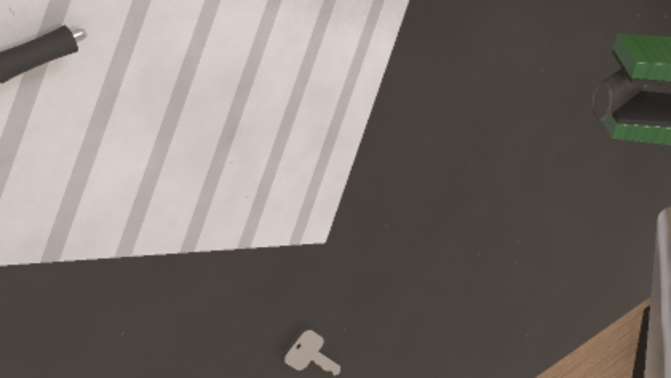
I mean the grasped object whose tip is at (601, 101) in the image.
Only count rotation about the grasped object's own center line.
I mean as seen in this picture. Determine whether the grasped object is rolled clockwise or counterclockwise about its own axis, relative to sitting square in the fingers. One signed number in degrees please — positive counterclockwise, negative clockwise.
8

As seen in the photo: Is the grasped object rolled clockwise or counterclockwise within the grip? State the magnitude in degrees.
Counterclockwise, 8°

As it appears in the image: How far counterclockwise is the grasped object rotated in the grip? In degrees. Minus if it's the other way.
8

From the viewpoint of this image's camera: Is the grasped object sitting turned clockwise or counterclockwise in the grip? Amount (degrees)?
Counterclockwise, 8°
